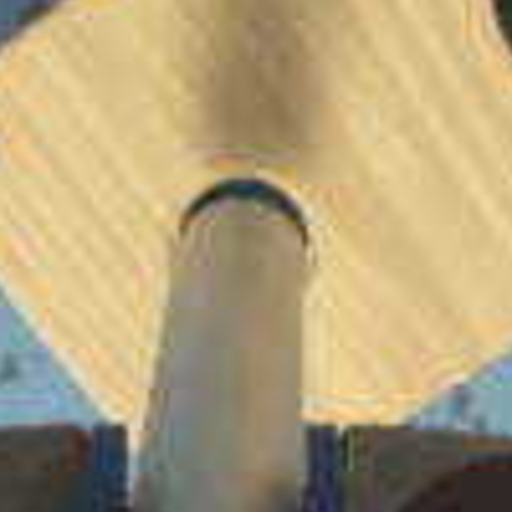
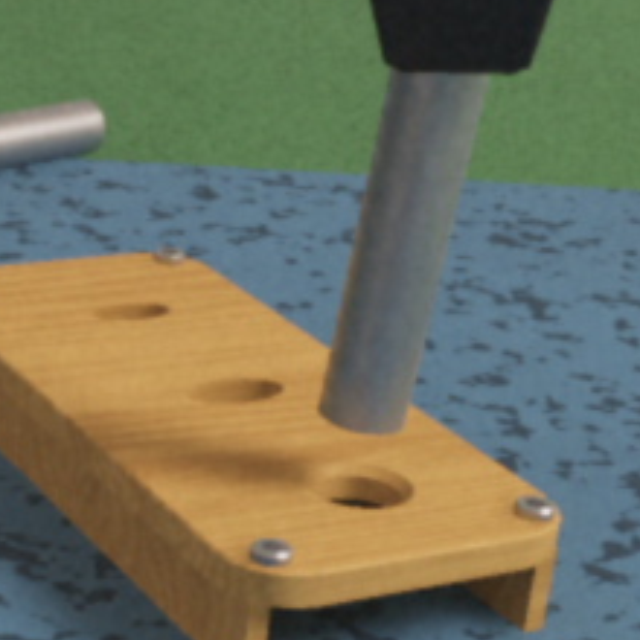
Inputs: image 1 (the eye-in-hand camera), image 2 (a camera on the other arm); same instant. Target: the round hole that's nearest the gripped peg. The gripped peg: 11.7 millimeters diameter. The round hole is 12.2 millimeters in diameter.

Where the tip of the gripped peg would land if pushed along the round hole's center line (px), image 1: [243, 234]
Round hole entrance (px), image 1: [242, 244]
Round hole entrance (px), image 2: [359, 485]
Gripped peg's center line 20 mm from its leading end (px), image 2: [393, 271]
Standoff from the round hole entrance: 9.7 mm
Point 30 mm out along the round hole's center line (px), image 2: [388, 268]
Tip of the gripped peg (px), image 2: [360, 416]
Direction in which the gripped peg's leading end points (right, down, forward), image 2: [-0.15, 0.83, 0.54]
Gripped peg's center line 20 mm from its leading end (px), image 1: [231, 351]
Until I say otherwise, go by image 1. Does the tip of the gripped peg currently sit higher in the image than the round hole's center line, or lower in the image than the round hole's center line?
Higher
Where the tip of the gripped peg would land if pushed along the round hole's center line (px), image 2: [352, 483]
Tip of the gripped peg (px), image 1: [239, 262]
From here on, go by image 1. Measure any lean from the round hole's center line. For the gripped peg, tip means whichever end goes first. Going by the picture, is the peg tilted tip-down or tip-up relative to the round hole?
tip-up
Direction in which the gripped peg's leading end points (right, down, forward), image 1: [-0.12, -0.46, 0.88]
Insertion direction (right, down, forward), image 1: [-0.13, -0.39, 0.91]
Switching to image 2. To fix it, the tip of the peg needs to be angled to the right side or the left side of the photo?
It needs to be angled to the right side.
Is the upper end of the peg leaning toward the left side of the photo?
No
